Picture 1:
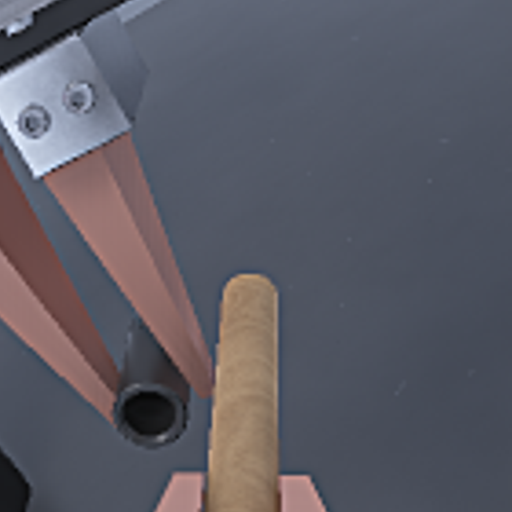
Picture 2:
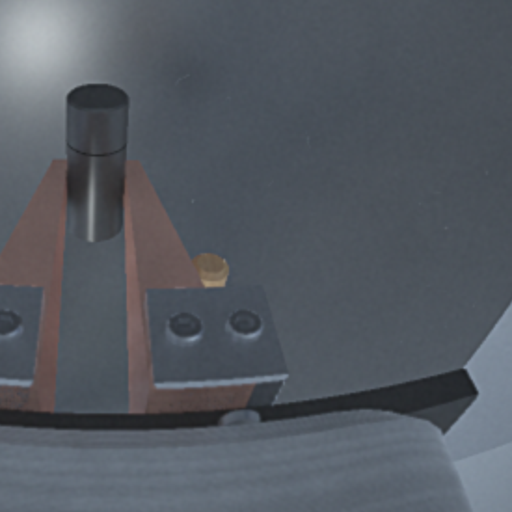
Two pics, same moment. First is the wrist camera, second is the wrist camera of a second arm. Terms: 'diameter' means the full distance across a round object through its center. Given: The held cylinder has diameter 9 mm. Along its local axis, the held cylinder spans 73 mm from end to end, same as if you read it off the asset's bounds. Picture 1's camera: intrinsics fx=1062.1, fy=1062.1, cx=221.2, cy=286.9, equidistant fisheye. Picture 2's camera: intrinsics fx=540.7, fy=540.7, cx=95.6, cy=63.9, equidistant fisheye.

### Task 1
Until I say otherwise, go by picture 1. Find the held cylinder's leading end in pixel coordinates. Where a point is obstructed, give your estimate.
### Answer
(250, 294)
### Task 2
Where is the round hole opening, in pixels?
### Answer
(149, 417)
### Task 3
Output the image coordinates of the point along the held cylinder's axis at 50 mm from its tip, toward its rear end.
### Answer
(242, 482)
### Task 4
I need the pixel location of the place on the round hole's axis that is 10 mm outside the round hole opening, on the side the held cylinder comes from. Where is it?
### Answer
(144, 447)
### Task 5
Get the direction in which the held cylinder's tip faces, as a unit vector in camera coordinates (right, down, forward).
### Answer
[0.04, -0.46, 0.88]
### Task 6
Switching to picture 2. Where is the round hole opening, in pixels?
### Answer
(94, 224)
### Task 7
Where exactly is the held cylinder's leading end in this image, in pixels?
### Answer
(211, 263)
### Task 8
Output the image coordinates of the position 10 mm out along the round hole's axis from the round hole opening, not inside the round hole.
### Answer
(94, 254)
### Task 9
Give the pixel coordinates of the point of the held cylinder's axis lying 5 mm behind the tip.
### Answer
(206, 277)
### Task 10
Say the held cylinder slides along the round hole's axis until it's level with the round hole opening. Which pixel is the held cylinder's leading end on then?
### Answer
(211, 262)
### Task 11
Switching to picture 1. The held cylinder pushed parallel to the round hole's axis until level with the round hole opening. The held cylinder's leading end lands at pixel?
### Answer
(250, 293)
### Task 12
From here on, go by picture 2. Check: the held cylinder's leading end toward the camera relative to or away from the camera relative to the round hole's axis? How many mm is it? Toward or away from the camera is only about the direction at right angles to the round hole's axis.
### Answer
Toward, 9.6 mm
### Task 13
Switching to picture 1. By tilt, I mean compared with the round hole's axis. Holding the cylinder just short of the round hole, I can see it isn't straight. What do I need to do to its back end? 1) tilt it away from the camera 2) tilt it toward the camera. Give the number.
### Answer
2
